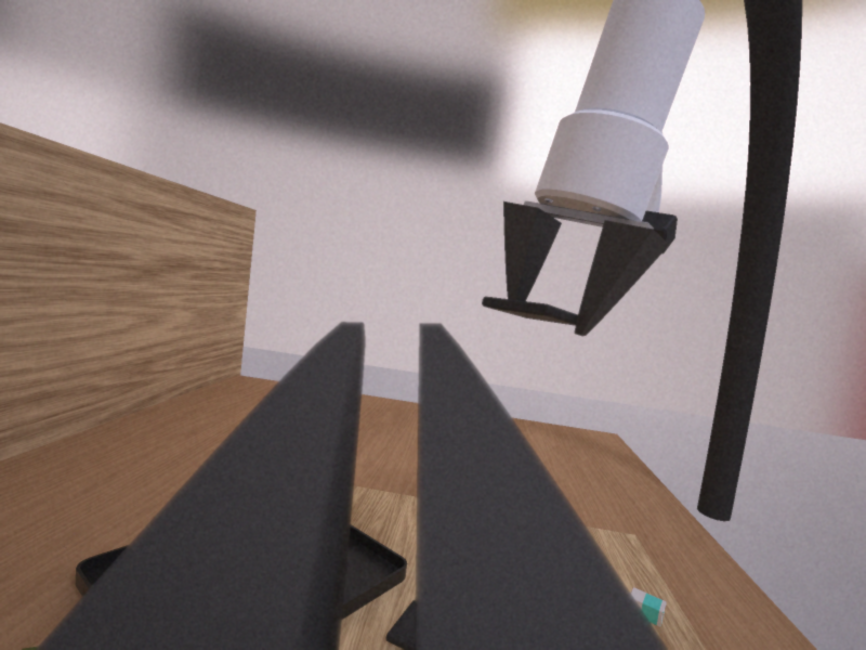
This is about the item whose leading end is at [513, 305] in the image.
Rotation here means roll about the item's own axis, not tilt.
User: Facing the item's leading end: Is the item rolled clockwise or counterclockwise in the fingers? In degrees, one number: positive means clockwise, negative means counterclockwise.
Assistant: -10
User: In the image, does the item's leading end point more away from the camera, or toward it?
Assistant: Toward
